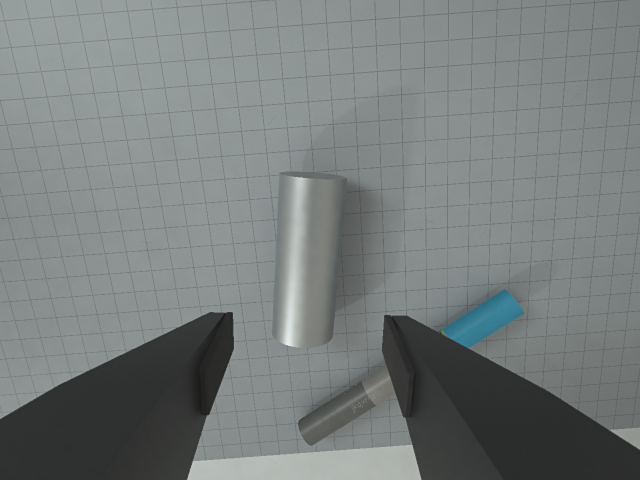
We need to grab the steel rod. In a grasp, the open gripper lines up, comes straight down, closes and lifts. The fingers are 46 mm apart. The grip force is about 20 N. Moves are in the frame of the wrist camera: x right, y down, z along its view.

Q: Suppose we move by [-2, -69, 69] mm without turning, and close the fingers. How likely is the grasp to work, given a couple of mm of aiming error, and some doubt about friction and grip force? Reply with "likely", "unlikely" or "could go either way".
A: unlikely

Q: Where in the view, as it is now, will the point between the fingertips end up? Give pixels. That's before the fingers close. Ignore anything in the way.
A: [307, 155]

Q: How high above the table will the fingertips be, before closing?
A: 13 mm

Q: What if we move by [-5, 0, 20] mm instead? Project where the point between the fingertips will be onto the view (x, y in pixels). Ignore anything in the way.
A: [296, 318]

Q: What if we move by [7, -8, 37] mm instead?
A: [327, 289]

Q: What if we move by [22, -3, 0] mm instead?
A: [378, 320]

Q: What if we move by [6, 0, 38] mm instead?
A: [326, 310]
